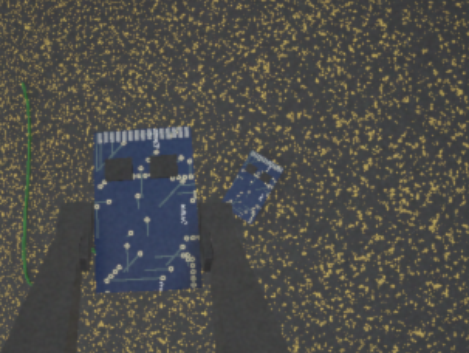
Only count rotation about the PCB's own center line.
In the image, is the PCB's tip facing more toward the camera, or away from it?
Away

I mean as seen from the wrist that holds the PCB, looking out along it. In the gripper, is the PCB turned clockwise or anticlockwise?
Anticlockwise
